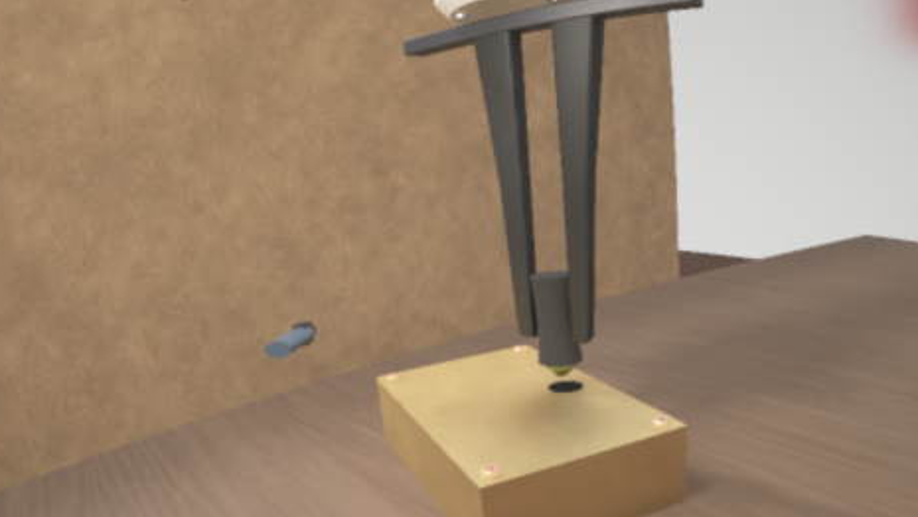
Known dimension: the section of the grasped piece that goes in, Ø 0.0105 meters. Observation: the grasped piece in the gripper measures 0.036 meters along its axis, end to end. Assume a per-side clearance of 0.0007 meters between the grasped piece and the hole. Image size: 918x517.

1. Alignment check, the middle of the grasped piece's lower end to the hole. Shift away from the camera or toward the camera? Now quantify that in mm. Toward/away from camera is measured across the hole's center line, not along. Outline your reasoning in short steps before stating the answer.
Tip at x=561, y=374, hole at x=565, y=386
Gap along the axis ≈ 2.4 mm
Pushed straight in, it lands at x=562, y=381
Its miss has a component of 5.6 px away from the camera
Scale that way ≈ 0.97 px/mm
Offset = 5.6 / 0.97 = 5.8 mm
=> Toward, 5.8 mm

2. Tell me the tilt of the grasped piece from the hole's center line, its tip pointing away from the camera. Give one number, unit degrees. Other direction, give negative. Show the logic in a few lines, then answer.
If it were straight, the grasped piece would be seen about 71° from end-on
It's seen about 73° from end-on
Its top leans 73 - 71 = 2° away from the camera, so its tip points toward the camera
=> -2

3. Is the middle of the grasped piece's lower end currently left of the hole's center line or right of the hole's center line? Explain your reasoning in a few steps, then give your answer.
Tip at x=561, y=374, hole at x=565, y=386
Gap along the axis ≈ 2.4 mm
Pushed straight in, it lands at x=562, y=381
Its miss has a component of 3.4 px left
Scale that way ≈ 2.86 px/mm
Offset = 3.4 / 2.86 = 1.2 mm
=> Left

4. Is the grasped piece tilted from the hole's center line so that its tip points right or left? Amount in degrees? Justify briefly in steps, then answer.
Tip at x=561, y=374
30 mm back along its center line: x=554, y=290
If it were straight, that would be at x=556, y=291
The difference has a component of 2.5 px left
At about 2.95 px/mm, that's 2.5 / 2.95 = 0.8 mm
Its top leans asin(0.8 / 30) = 2° that way, so its tip points right
=> Right, 2 degrees

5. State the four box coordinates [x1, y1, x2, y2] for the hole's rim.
[548, 380, 582, 392]

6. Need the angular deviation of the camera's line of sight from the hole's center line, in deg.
70 degrees

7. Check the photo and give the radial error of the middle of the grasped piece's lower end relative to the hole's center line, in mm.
5.9 mm
